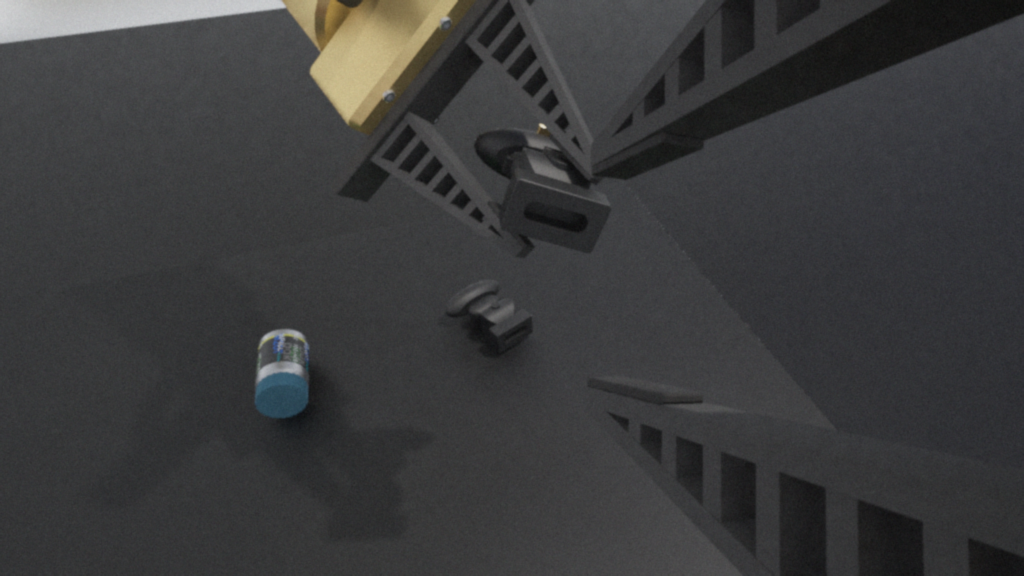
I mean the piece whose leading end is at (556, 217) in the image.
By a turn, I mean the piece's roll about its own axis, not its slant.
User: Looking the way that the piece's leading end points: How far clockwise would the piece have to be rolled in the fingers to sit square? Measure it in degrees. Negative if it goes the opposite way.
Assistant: -24
